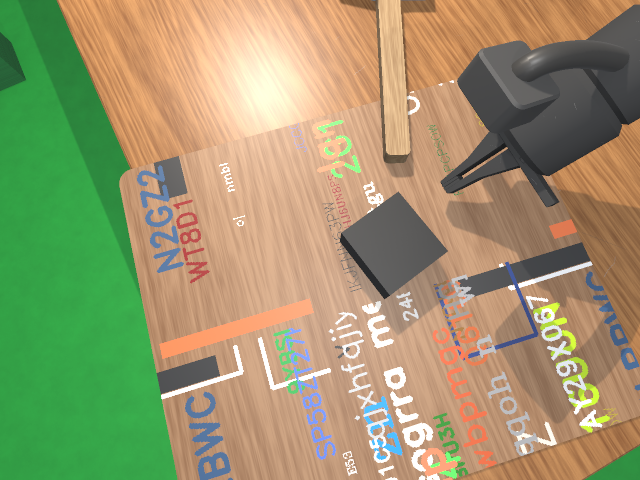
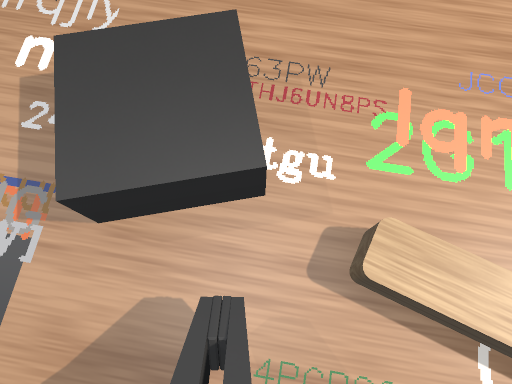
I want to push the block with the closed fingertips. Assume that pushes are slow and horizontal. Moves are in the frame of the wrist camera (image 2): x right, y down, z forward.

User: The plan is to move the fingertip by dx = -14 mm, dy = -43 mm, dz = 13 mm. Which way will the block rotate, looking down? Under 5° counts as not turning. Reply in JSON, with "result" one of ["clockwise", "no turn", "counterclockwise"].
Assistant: {"result": "no turn"}

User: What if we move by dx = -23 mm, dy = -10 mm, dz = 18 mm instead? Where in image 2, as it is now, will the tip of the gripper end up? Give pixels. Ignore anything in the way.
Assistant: [157, 262]

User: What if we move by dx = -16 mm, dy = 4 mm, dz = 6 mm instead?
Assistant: [171, 319]

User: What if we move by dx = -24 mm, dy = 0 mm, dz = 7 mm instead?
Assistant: [146, 303]
